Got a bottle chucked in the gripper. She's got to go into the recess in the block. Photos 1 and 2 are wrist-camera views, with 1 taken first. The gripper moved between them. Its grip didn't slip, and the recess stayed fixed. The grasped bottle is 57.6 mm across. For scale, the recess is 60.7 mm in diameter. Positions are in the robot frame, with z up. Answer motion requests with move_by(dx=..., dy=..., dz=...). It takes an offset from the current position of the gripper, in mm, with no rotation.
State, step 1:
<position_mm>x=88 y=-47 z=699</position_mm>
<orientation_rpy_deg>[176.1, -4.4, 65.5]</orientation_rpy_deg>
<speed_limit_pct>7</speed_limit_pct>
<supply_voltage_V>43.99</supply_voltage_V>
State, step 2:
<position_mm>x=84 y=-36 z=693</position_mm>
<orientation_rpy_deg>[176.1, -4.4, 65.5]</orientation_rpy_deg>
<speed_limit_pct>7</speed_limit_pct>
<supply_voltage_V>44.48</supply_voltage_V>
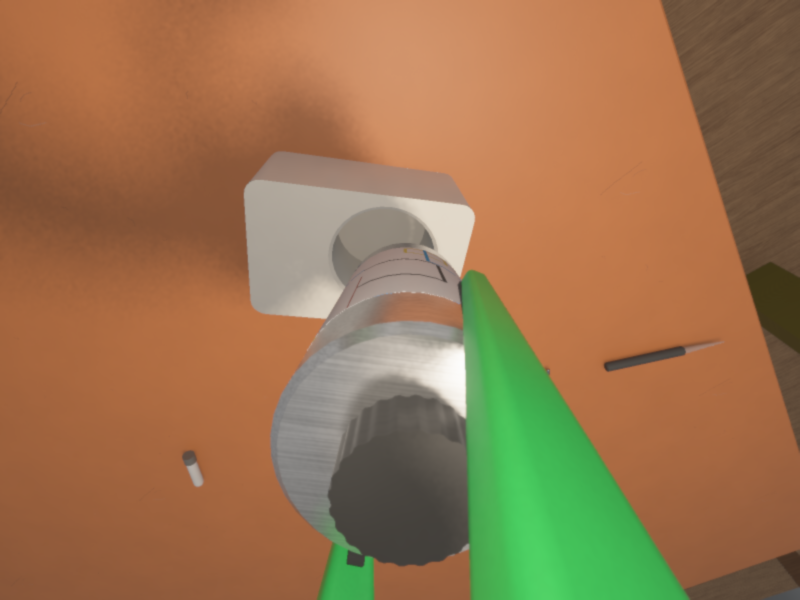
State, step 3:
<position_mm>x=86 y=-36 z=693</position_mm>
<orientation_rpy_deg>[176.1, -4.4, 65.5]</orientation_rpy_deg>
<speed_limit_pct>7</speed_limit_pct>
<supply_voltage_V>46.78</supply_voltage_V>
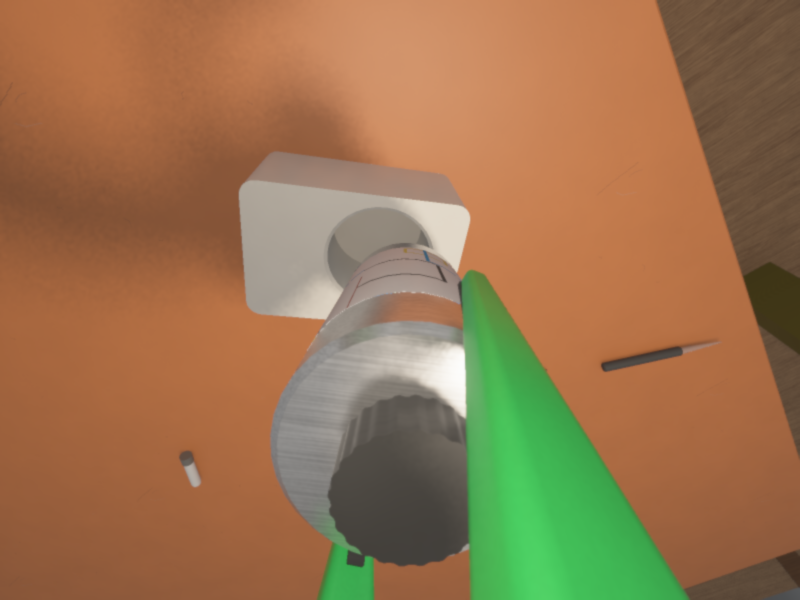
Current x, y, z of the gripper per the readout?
x=86 y=-36 z=693

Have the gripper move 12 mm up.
move_by(dx=0, dy=0, dz=12)
